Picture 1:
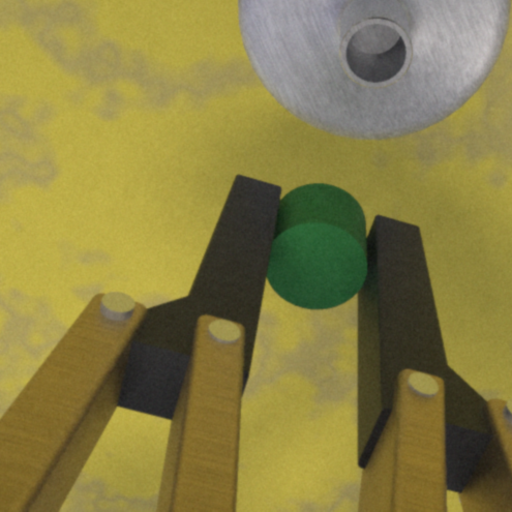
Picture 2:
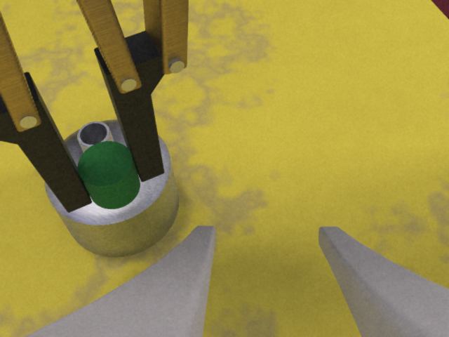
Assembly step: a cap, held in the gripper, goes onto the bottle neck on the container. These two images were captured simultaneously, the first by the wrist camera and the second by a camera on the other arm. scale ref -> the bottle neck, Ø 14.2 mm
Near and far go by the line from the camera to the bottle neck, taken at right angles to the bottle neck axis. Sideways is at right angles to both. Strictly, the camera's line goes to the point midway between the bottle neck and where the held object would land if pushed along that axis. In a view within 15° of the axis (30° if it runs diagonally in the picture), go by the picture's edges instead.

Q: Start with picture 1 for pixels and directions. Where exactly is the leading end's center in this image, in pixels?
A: (318, 224)
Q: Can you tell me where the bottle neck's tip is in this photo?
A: (376, 53)
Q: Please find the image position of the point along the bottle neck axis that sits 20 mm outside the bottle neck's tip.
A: (378, 90)
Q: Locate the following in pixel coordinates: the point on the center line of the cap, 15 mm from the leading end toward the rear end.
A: (316, 263)
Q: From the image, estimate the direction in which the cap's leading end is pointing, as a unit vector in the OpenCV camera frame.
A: [0.03, -0.50, 0.87]
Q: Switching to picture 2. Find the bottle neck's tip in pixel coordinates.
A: (93, 133)
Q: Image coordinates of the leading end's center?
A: (115, 187)
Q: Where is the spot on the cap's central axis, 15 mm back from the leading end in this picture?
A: (106, 165)
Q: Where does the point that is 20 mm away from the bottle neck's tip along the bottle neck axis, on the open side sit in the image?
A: (80, 102)
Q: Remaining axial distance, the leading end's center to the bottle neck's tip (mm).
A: 8 mm
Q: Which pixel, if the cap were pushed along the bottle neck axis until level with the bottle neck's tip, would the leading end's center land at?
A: (119, 197)
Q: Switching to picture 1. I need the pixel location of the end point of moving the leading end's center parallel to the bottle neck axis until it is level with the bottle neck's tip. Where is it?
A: (320, 206)
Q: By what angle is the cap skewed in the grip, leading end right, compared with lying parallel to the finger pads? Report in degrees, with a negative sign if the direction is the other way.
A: -0.3
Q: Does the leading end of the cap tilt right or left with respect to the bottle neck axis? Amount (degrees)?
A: 0.0 degrees
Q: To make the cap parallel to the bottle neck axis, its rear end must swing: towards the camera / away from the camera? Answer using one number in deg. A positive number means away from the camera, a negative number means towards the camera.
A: 0.0
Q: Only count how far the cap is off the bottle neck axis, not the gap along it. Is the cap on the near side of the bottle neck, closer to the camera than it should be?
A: No
